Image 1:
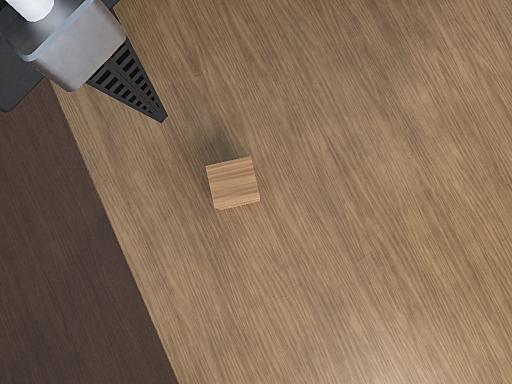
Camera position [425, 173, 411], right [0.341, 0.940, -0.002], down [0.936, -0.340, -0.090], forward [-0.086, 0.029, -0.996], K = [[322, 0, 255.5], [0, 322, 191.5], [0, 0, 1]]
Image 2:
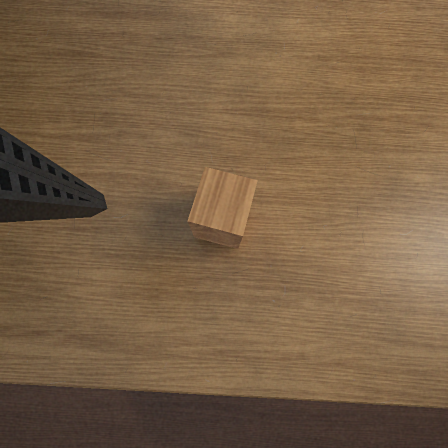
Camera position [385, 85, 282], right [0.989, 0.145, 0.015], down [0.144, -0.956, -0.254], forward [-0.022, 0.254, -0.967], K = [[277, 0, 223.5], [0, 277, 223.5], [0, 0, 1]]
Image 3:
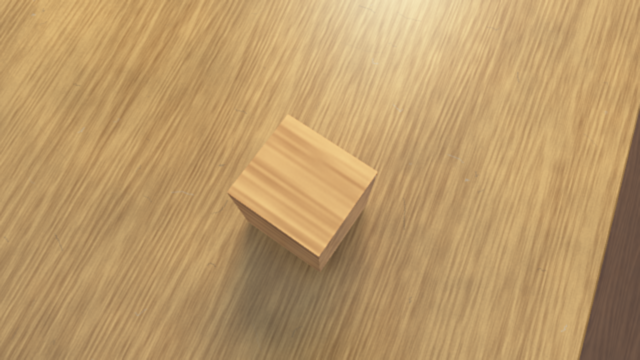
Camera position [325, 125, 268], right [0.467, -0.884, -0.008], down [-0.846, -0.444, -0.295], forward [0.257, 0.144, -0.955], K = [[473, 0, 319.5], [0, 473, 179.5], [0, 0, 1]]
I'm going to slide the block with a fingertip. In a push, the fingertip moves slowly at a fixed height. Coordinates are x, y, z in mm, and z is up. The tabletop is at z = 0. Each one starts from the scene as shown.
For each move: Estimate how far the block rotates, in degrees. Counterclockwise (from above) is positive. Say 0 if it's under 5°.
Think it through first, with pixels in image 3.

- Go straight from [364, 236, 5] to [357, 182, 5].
Center of mass: [305, 199]
Path: [187, 172] to [261, 224]
Looking along the push, its line passes 21 mm right of the center of mass.
Pushing on the right turns it counterclockwise.
Answer: 34

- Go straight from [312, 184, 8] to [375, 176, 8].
Center of mass: [305, 199]
Path: [214, 295] to [284, 200]
Looking along the push, its line passes 13 mm left of the center of mass.
Pushing on the left turns it clockwise.
Answer: -20

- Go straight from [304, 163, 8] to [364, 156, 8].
Center of mass: [305, 199]
Path: [240, 329] to [307, 234]
Looking along the push, its line passes 9 mm right of the center of mass.
Pushing on the right turns it counterclockwise.
Answer: 16
